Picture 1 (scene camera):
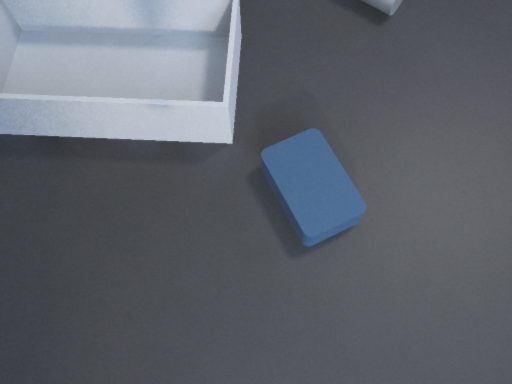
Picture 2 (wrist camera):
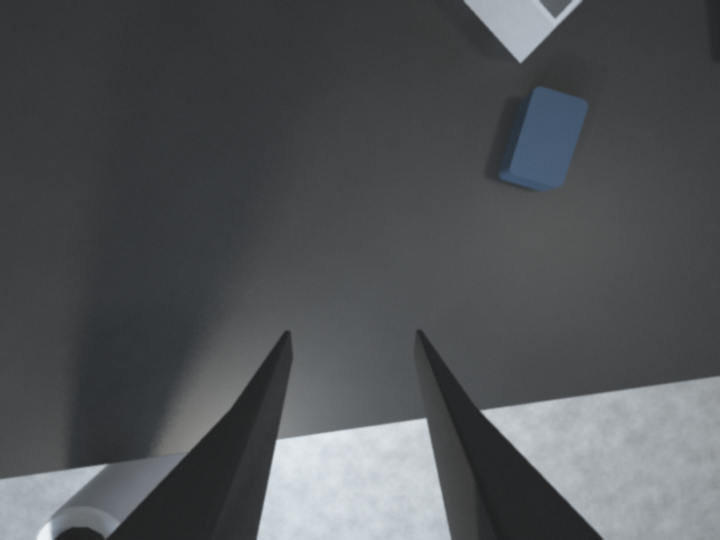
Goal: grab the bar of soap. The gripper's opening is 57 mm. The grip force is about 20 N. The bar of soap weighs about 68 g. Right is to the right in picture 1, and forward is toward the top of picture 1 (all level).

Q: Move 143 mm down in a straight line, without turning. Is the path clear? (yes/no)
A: yes
